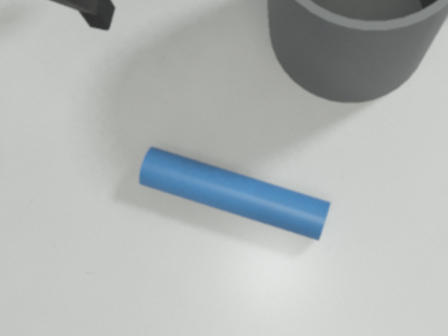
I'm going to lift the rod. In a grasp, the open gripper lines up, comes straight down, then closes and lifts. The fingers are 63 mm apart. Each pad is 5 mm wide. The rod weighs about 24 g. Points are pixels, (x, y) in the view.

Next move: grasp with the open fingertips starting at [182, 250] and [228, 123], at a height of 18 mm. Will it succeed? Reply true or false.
false
